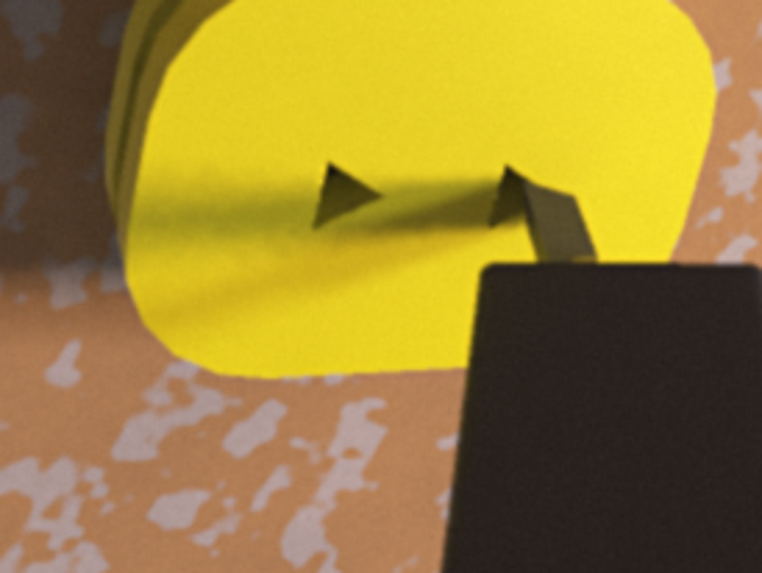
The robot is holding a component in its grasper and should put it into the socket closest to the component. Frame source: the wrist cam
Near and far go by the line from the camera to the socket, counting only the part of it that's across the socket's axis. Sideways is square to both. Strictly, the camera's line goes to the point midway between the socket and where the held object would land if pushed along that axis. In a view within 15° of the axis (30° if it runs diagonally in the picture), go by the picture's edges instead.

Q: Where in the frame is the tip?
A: (541,200)
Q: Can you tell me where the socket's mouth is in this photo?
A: (515,197)
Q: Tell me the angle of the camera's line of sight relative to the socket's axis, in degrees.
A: 40°
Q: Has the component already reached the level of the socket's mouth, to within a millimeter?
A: Yes
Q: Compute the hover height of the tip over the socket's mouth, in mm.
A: 0.5 mm
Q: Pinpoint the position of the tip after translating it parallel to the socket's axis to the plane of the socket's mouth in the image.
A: (538,196)
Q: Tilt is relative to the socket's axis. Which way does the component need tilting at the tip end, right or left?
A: Left
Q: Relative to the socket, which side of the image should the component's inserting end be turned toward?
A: Left
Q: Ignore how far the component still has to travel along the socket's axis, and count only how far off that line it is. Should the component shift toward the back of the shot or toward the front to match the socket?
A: Toward the front
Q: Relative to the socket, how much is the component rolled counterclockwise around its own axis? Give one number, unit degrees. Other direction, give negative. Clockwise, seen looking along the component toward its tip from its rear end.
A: +19
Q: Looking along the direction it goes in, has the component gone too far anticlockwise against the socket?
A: Yes
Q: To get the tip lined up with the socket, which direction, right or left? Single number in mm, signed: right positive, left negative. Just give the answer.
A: -1.3
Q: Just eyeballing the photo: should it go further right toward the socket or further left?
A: It should go further left.
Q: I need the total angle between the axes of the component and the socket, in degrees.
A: 11°
